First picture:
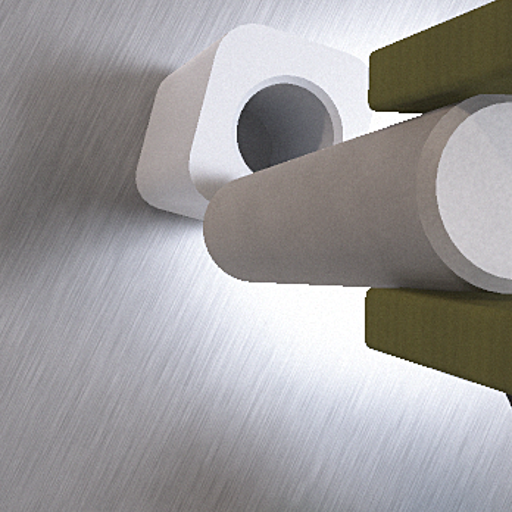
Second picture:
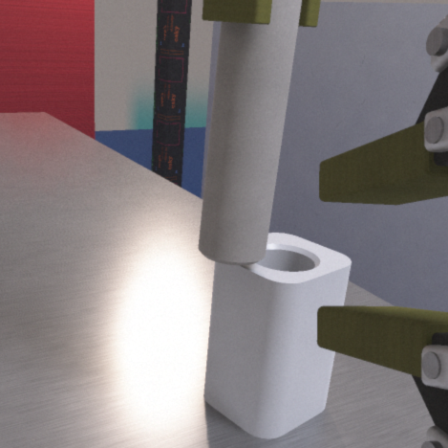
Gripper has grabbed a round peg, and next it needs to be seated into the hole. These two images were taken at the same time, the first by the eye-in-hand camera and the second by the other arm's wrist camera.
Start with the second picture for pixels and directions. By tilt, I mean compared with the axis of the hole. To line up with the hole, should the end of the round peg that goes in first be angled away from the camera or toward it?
away
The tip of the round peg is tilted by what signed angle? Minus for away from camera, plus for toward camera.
+3.1°
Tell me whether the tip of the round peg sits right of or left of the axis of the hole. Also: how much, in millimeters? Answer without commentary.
left, 23.1 mm
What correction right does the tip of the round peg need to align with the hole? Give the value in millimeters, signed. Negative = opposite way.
23.1
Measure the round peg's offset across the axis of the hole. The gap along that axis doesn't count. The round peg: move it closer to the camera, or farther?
Farther
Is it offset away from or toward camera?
Toward
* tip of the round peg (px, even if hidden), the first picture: (252, 229)
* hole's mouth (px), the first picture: (288, 134)
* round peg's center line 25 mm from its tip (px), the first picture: (283, 224)
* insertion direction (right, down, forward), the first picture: [-0.22, 0.01, 0.97]
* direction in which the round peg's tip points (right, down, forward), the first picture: [-0.22, 0.06, 0.97]
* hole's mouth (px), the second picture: (283, 257)
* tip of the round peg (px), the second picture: (231, 255)
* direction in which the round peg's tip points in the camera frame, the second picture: [-0.09, 0.94, 0.34]
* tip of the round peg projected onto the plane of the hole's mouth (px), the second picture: (229, 266)
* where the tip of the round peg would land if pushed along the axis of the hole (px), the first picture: (246, 229)
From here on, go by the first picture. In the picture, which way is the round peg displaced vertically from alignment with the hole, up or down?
Down
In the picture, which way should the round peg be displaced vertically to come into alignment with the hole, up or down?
Up
